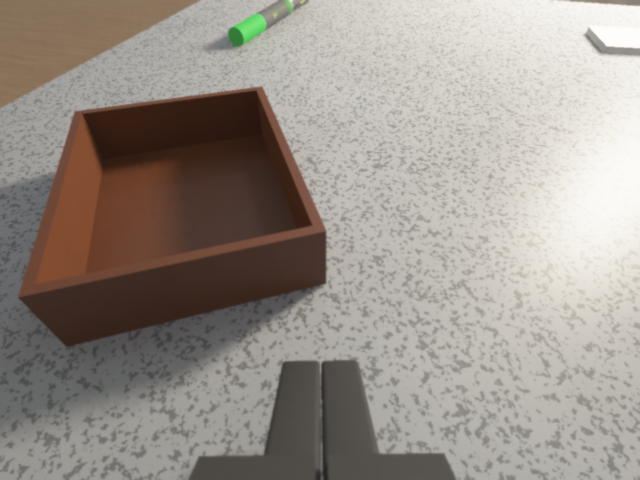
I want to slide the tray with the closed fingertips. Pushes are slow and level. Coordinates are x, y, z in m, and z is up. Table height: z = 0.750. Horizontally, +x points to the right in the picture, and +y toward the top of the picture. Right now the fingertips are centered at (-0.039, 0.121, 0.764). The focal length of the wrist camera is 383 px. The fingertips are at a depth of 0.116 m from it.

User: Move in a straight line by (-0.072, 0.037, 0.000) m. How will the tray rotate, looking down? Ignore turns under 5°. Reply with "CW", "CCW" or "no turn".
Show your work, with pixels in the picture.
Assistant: The push goes from (320, 373) to (126, 277).
In the picture, it goes mostly left.
The center of mass is at (188, 196). Projected to the push's height, it's at (186, 189).
The push's line passes below the center of mass.
Pushing left, below the center of mass, turns it clockwise.
Answer: CW

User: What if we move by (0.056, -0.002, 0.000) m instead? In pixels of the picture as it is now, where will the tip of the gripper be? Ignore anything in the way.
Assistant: (508, 379)
